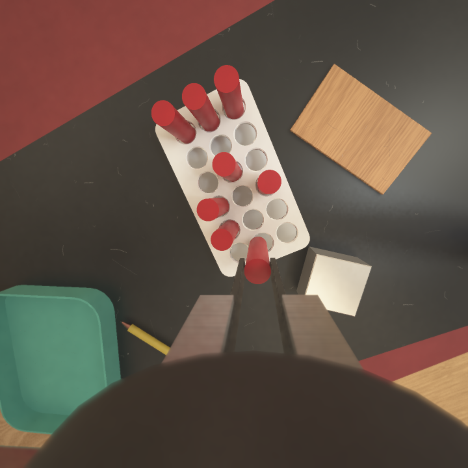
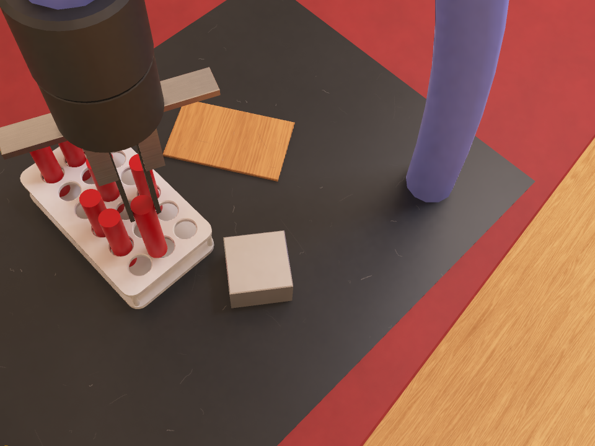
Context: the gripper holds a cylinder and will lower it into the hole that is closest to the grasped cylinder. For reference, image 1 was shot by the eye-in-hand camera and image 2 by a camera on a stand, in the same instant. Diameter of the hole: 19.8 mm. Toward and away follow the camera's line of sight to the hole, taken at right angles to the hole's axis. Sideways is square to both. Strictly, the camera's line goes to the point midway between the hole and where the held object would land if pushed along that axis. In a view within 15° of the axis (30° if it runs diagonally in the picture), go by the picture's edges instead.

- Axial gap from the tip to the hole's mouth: 1.7 mm
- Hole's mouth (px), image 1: [263, 243]
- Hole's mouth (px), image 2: [162, 246]
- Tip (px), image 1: [258, 245]
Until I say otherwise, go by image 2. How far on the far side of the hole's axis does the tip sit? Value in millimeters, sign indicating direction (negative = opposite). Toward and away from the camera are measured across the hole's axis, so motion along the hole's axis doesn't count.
-1.7
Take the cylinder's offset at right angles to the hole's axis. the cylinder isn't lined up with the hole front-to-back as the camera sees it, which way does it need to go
back, away from the camera
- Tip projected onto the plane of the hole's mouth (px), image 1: [258, 244]
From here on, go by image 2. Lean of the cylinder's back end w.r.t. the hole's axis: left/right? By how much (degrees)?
0°
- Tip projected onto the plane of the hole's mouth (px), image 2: [157, 249]
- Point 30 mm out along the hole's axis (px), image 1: [263, 250]
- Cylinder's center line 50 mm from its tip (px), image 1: [257, 259]
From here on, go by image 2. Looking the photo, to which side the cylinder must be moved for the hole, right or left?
Right
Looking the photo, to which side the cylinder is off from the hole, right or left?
Left
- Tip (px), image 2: [157, 249]
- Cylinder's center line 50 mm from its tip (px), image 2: [147, 221]
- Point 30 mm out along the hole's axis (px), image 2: [157, 230]
